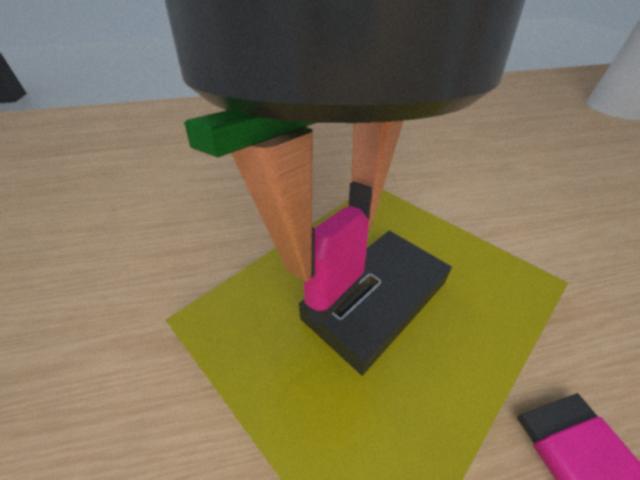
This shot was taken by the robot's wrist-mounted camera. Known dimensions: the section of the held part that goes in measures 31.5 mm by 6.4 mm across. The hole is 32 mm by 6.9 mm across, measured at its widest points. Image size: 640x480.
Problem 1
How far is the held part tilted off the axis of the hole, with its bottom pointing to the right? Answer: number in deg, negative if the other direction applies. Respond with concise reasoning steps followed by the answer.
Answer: Bottom at (335, 301)
30 mm back along its center line: (337, 247)
If it were straight, that would be at (337, 255)
The difference has a component of 1.0 px to the left
At about 2.6 px/mm, that's 1.0 / 2.6 = 0.4 mm
Its top leans asin(0.4 / 30) = 1° that way, so its bottom points to the right
=> +1
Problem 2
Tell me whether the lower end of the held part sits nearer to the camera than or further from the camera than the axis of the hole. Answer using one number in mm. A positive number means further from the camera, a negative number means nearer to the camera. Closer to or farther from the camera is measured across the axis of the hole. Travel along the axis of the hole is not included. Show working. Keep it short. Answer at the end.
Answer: Bottom at (335, 301), hole at (356, 295)
Gap along the axis ≈ 16.7 mm
Pushed straight in, it lands at (334, 321)
Its miss has a component of 28.3 px nearer to the camera
Scale that way ≈ 1.7 px/mm
Offset = 28.3 / 1.7 = 16.6 mm
=> -16.6
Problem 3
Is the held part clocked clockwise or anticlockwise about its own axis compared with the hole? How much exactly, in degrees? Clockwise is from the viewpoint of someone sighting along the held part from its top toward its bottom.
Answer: 7 degrees anticlockwise
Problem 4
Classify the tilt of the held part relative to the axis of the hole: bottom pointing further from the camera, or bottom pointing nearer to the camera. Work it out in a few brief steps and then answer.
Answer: Bottom at (335, 301)
30 mm back along its center line: (337, 247)
If it were straight, that would be at (337, 255)
The difference has a component of 8.6 px further from the camera
At about 1.89 px/mm, that's 8.6 / 1.89 = 4.6 mm
Its top leans asin(4.6 / 30) = 9° that way, so its bottom points nearer to the camera
=> Nearer
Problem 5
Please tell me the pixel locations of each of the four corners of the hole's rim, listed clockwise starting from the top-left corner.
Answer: (330, 310), (370, 274), (380, 281), (340, 318)
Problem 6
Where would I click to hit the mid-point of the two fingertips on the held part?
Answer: (332, 247)
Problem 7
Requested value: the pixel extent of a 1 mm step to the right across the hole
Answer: 1.9
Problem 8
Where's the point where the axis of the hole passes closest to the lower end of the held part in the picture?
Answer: (358, 274)
